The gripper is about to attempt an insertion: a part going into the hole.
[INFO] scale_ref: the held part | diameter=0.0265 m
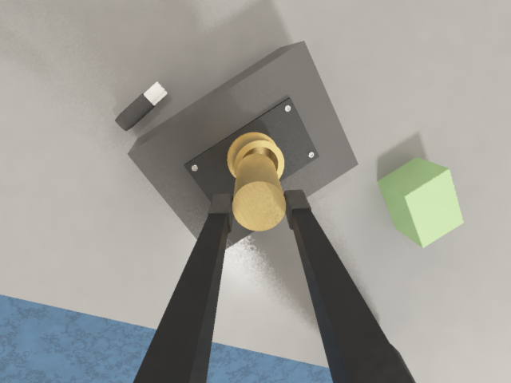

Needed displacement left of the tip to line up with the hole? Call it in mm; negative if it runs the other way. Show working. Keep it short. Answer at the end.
Tip at (256, 172), hole at (259, 165)
Gap along the axis ≈ 5.1 mm
Pushed straight in, it lands at (254, 170)
Its miss has a component of 5.0 px left
Scale that way ≈ 1.41 px/mm
Offset = 5.0 / 1.41 = 3.5 mm
Final answer: -3.5
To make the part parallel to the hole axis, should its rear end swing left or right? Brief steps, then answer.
Tip at (256, 172)
50 mm back along its center line: (258, 199)
If it were straight, that would be at (277, 200)
The difference has a component of 18.9 px left
At about 1.84 px/mm, that's 18.9 / 1.84 = 10.3 mm
Its rear end leans asin(10.3 / 50) = 12° that way, so its tip points right
Final answer: right
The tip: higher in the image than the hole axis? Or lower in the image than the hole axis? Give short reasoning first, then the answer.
Tip at (256, 172), hole at (259, 165)
Gap along the axis ≈ 5.1 mm
Pushed straight in, it lands at (254, 170)
Its miss has a component of 4.3 px toward the bottom of the picture
Scale that way ≈ 1.39 px/mm
Offset = 4.3 / 1.39 = 3.1 mm
Final answer: lower
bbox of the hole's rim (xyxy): [240, 146, 278, 184]
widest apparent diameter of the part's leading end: 39 px
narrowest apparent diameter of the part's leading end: 37 px
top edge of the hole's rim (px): (259, 146)
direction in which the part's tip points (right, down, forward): [-0.02, -0.34, 0.94]
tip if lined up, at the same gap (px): (261, 167)
